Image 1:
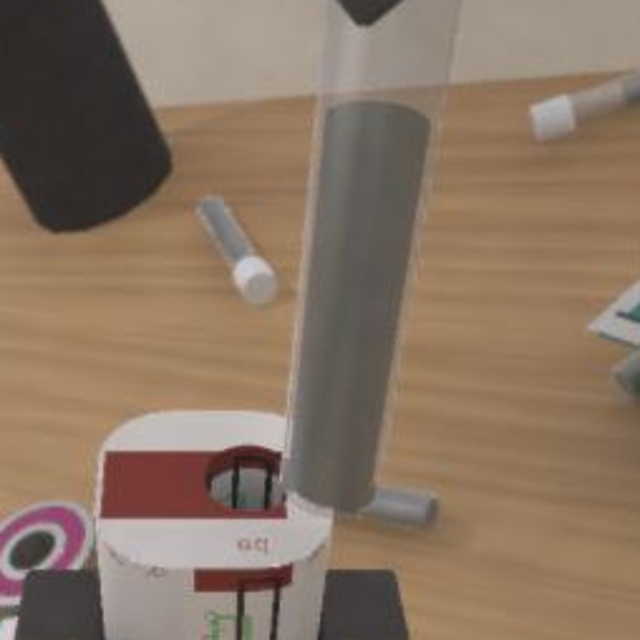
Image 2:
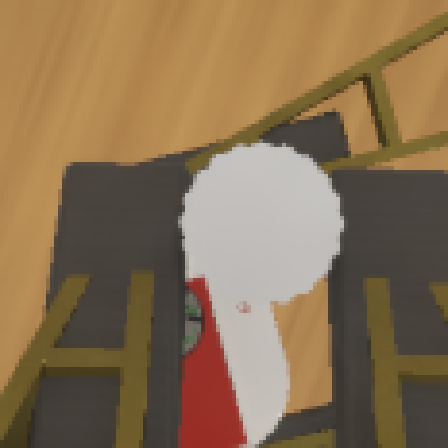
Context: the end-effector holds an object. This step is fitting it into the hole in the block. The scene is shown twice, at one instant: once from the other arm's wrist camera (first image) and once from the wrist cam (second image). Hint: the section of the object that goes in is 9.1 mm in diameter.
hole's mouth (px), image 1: [249, 477]
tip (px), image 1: [328, 489]
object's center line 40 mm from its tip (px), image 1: [386, 52]
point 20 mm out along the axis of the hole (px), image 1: [258, 325]
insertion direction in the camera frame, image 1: [0.00, 0.72, 0.70]
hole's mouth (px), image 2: [160, 321]
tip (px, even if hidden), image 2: [248, 237]
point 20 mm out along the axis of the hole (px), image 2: [178, 327]
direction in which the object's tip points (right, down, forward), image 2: [-0.01, 0.15, 0.99]
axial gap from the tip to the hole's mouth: 9.1 mm
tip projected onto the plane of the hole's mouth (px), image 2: [237, 238]
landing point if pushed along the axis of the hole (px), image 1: [320, 554]
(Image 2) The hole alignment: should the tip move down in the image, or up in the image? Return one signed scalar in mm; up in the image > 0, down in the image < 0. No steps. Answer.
-9.0
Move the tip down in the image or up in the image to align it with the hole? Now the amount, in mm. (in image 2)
down, 9.0 mm
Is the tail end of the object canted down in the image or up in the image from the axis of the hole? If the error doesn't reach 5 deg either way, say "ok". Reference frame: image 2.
ok
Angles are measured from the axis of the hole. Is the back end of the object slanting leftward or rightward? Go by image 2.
It slants leftward.
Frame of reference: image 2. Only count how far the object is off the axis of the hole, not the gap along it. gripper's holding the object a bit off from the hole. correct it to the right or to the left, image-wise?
to the left
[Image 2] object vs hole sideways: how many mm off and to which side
8.5 mm, right
